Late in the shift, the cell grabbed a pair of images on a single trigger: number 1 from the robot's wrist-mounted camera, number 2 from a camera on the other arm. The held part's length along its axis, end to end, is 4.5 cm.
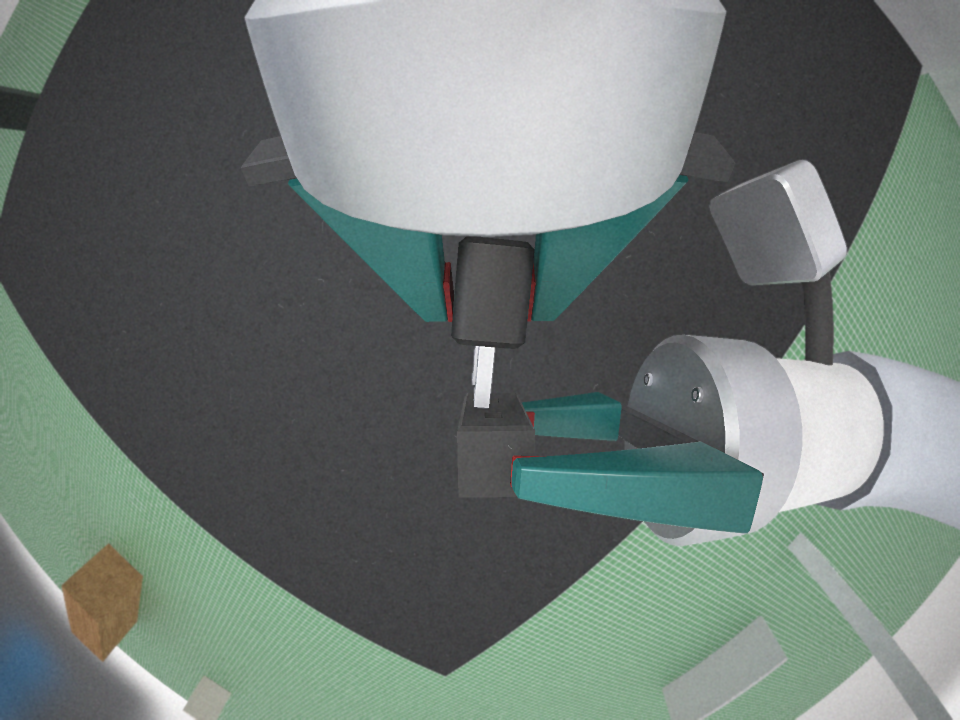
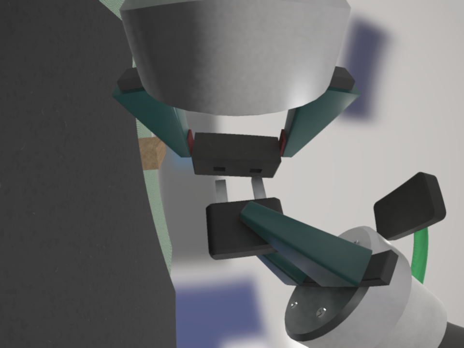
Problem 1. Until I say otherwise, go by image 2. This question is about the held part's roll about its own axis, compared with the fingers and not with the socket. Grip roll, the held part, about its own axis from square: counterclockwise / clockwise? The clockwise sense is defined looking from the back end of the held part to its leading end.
Counterclockwise
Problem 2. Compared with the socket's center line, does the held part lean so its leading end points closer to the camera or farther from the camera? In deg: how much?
4.7° farther
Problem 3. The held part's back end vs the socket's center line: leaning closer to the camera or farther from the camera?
Closer
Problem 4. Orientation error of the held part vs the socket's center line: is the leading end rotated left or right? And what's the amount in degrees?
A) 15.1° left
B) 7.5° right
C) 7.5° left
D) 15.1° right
C
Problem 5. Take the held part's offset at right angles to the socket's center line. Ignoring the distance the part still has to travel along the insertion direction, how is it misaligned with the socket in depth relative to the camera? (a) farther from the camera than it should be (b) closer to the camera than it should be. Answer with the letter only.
a
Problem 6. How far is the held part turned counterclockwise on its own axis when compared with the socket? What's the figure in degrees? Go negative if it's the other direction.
2.6
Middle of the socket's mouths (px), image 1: x=492, y=407
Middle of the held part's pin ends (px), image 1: x=479, y=393
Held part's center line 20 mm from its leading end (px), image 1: x=485, y=329
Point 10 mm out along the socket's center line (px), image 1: x=492, y=375
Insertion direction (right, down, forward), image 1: [0.01, 1.00, 0.09]
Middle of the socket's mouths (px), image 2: x=237, y=170
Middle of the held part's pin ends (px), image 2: x=238, y=179
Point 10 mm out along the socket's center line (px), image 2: x=237, y=185
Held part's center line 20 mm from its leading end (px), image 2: x=243, y=209
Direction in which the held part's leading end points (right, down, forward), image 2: [-0.11, -0.83, 0.55]
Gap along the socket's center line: 4.3 mm
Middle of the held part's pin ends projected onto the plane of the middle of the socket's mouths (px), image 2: x=238, y=173
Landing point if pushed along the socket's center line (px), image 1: x=479, y=407
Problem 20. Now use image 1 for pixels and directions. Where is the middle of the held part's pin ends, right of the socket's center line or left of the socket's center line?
Left
